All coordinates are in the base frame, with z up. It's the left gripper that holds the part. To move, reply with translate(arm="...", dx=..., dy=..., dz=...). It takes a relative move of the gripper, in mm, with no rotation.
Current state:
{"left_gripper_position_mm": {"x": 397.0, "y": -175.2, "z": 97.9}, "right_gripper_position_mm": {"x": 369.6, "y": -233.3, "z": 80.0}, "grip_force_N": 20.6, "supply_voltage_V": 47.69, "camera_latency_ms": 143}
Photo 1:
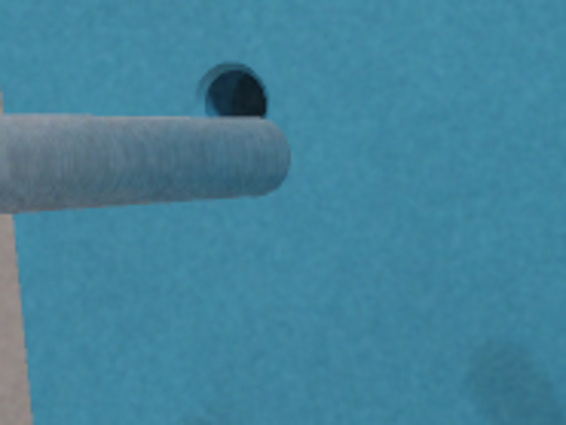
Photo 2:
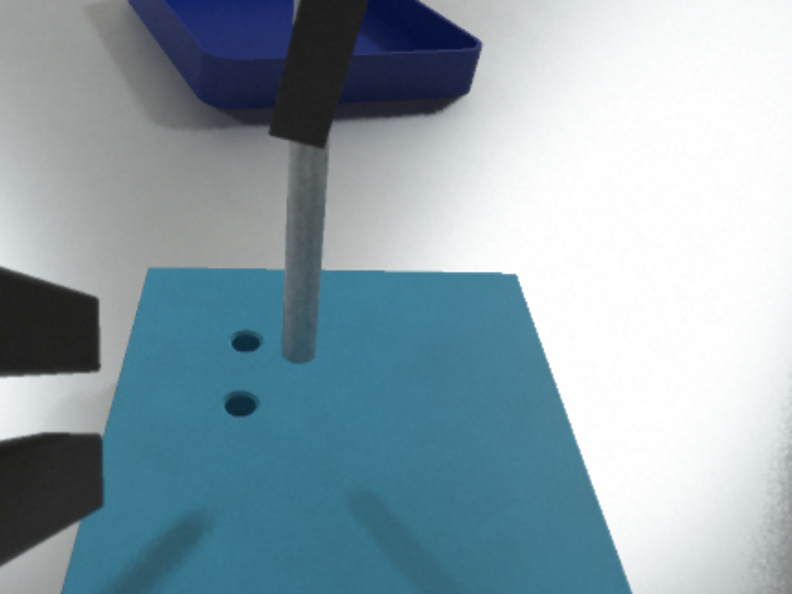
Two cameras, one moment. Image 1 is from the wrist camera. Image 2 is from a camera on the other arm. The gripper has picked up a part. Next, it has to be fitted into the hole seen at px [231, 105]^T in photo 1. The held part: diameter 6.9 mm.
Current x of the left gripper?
397.0 mm
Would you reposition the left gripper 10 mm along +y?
translate(arm="left", dx=0.0, dy=10.0, dz=0.0)
